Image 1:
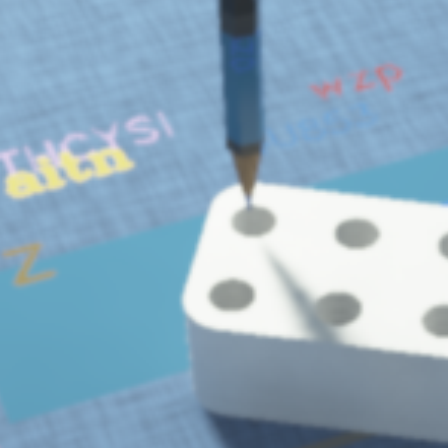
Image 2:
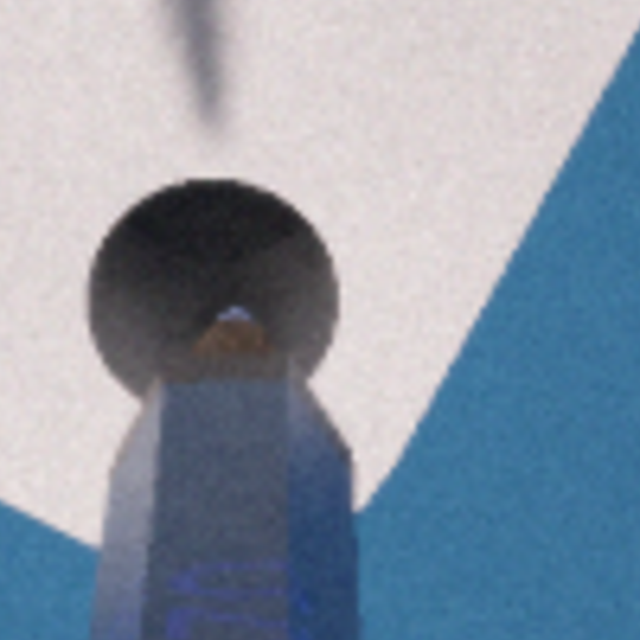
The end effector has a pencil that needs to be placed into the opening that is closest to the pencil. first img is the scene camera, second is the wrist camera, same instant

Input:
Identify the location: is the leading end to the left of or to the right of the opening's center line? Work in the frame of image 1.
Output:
Left
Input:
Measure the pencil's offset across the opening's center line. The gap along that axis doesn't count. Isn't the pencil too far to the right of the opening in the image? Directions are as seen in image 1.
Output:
No
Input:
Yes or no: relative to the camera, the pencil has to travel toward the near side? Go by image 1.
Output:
No
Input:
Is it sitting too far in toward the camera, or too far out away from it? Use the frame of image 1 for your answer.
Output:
Too far in toward the camera
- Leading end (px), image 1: [248, 208]
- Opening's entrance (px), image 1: [253, 221]
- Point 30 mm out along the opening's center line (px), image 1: [248, 129]
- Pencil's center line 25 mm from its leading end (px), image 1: [245, 130]
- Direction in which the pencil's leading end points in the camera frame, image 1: [-0.07, 0.67, 0.74]
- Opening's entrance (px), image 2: [212, 302]
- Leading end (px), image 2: [237, 317]
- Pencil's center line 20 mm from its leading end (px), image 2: [232, 450]
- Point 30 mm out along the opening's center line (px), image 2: [209, 498]
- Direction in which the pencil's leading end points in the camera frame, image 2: [0.02, -0.34, 0.94]
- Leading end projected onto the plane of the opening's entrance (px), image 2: [237, 287]
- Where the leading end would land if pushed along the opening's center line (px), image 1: [249, 224]
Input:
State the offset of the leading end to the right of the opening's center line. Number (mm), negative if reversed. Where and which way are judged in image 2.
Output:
+1.1
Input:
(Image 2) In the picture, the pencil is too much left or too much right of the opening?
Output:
Too much right
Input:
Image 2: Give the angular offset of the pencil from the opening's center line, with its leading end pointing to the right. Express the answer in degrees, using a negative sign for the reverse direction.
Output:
+0.7
